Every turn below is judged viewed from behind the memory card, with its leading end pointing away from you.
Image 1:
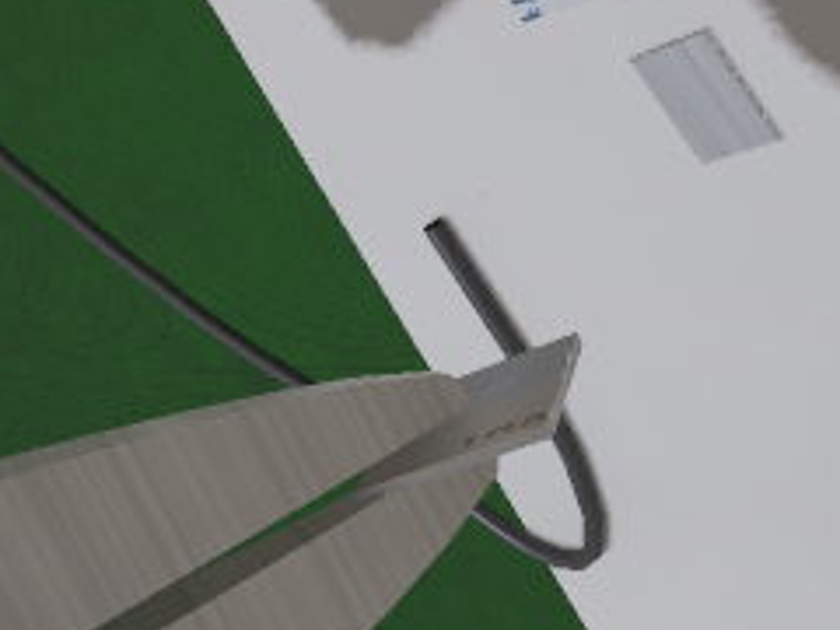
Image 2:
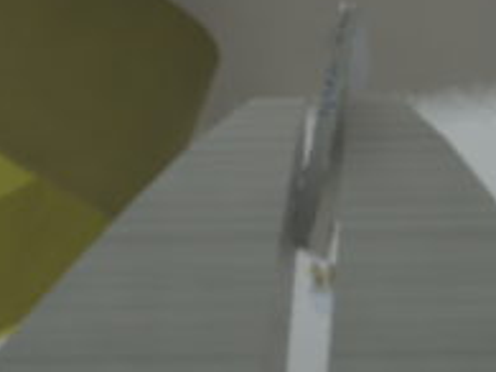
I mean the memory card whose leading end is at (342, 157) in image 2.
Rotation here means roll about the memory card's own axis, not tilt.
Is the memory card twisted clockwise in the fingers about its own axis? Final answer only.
Yes
